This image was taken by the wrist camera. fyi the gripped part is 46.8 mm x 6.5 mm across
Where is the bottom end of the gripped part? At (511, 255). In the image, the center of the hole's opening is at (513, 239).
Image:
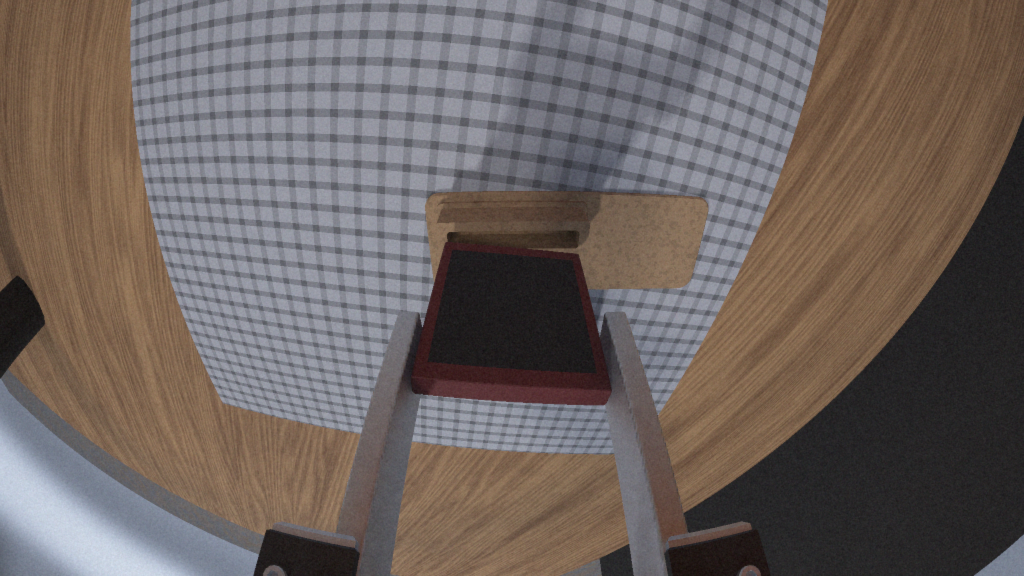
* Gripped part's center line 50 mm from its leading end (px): (512, 363)
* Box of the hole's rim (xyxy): [446, 230, 579, 249]
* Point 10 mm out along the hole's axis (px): (514, 253)
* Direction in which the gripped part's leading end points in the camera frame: [0.00, -0.60, 0.80]
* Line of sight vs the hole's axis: 27°
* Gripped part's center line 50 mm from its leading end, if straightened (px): (516, 357)
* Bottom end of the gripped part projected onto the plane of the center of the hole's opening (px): (511, 245)
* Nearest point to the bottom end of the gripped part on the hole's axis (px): (513, 249)
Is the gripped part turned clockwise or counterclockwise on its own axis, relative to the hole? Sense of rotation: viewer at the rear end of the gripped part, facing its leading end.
Clockwise
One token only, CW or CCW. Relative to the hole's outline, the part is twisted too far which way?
CW
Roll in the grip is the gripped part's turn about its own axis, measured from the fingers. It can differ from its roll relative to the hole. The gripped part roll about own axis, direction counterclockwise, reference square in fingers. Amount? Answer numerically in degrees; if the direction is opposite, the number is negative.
-6
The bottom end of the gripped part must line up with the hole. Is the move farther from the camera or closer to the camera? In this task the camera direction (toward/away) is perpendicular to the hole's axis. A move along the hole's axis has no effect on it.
Closer
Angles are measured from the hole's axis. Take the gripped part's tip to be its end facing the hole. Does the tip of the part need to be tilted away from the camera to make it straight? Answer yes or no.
yes
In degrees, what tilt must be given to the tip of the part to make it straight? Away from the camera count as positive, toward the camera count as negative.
+3°
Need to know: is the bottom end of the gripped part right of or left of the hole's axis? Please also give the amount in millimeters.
Left, 1 mm
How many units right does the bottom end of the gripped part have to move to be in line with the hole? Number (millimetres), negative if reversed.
1
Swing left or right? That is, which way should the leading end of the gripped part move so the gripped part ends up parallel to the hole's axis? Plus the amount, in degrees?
Left, 1°
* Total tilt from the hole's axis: 3°
